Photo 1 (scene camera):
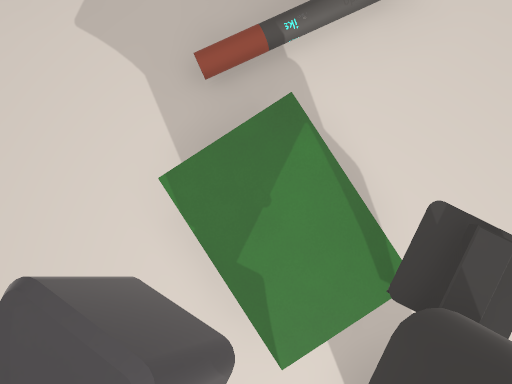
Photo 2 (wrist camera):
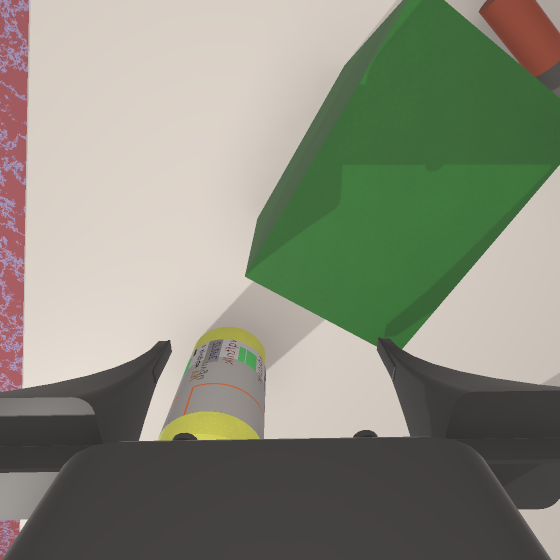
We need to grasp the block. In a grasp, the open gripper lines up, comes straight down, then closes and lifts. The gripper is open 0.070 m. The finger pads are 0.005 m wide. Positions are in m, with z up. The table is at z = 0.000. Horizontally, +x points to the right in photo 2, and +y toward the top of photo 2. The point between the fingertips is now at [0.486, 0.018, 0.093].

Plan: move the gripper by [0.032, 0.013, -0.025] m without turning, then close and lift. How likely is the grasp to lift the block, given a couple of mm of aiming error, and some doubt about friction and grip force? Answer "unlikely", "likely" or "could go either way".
unlikely

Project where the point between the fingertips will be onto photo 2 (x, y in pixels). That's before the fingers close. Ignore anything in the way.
[356, 281]

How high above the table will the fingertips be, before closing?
0.068 m
